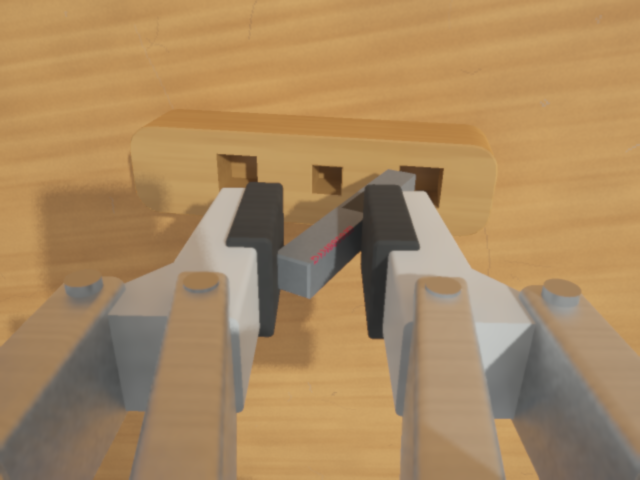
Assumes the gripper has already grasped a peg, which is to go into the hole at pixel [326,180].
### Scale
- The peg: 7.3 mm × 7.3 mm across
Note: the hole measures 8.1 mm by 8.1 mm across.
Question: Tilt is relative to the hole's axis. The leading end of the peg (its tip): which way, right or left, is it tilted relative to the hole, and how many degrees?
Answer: Right, 20°

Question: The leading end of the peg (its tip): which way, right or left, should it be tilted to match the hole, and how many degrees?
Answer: Left, 20°

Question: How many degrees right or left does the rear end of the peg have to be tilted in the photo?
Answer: 20° right.

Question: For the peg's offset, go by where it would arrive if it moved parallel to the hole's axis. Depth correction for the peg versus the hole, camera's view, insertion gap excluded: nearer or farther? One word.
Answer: farther

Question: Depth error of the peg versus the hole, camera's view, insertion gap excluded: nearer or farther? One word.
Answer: nearer

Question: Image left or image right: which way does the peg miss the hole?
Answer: Image right

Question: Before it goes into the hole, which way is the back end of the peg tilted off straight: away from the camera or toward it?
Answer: The back end is tilted 4° away from the camera.
